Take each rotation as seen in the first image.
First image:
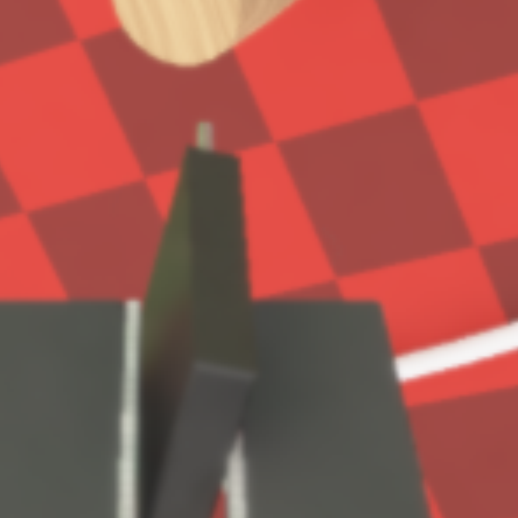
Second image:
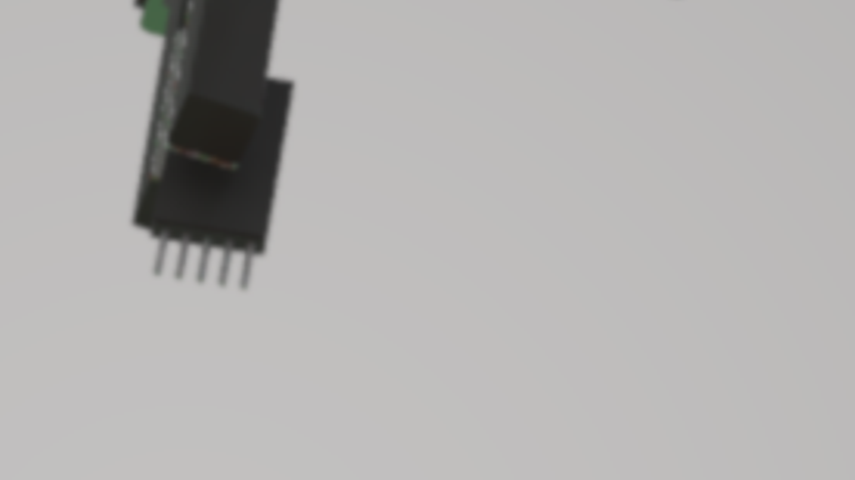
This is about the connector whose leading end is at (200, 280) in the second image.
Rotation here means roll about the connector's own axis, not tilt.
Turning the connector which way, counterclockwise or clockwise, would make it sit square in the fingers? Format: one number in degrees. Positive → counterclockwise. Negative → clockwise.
+14
